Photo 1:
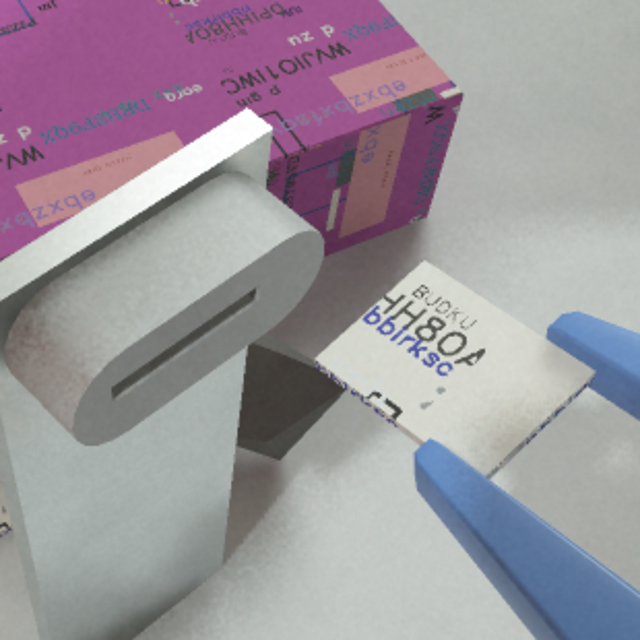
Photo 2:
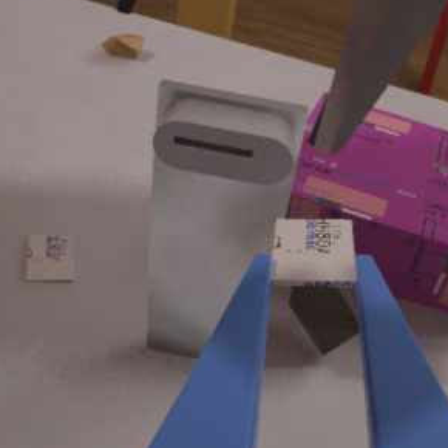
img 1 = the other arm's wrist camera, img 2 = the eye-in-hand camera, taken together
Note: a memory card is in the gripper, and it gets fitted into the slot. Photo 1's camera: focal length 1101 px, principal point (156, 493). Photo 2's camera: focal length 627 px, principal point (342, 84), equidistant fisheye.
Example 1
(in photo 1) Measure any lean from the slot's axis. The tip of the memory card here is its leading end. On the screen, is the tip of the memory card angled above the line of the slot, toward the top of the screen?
No

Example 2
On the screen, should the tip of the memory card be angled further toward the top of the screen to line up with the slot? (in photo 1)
Yes

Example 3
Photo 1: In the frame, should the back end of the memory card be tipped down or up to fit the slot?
down

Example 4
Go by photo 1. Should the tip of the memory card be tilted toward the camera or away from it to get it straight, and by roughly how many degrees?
Toward the camera, 6.2°

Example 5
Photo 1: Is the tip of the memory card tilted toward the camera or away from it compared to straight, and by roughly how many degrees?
Away from the camera, 6.2°

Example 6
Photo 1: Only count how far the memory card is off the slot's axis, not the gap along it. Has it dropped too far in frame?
No

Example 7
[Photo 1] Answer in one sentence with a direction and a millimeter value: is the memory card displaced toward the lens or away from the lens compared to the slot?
It is displaced 35.1 mm away from the lens.

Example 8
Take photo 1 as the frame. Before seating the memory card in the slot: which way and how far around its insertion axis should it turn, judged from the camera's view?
clockwise 10.5°
